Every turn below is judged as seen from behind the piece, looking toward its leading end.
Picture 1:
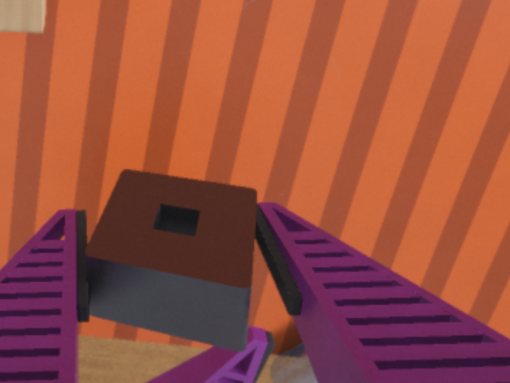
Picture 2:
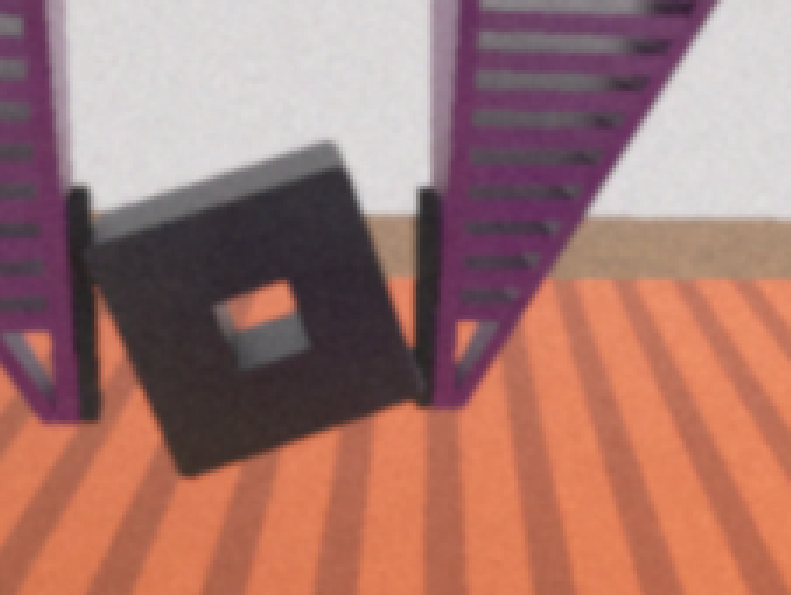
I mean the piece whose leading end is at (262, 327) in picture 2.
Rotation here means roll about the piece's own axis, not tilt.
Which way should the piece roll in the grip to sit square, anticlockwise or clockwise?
Anticlockwise
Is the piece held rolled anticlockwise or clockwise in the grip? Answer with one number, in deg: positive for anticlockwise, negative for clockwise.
-18.9
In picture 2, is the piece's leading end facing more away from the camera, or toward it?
Toward
